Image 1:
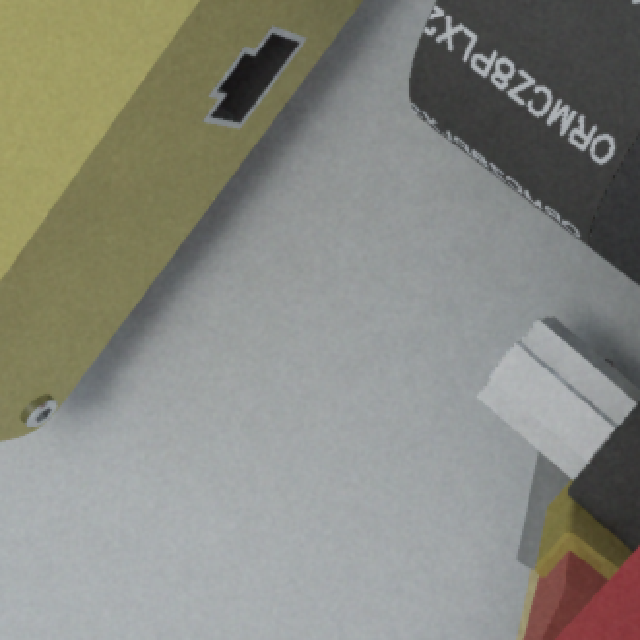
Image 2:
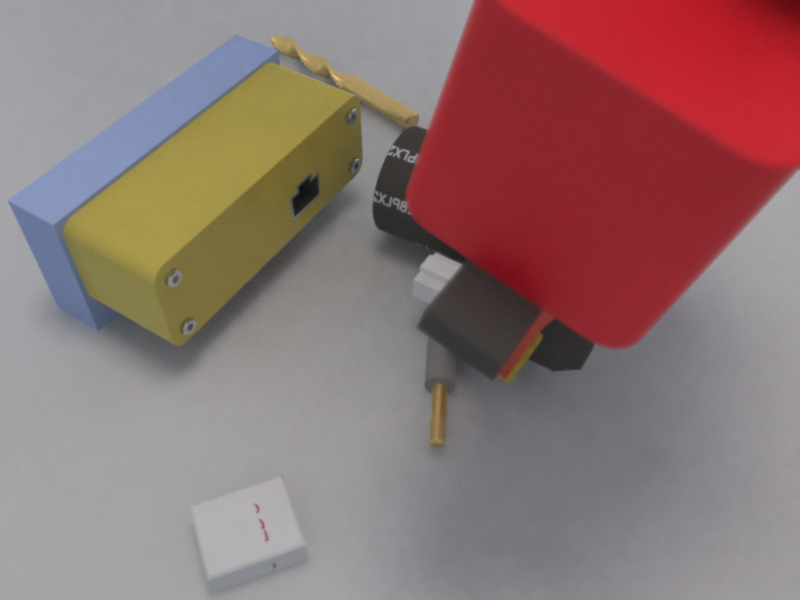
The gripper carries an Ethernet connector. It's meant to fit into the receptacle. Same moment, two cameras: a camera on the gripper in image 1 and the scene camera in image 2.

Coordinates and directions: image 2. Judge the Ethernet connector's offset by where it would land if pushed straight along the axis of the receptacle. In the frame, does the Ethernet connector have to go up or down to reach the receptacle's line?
It has to go up in the frame.
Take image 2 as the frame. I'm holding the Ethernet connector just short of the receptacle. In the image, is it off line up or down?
down
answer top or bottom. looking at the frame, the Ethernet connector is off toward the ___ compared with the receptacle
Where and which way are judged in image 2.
bottom
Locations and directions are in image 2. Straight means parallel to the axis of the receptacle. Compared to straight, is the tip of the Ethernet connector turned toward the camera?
Yes
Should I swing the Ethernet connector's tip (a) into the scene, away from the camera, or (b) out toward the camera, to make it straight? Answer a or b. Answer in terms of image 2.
a
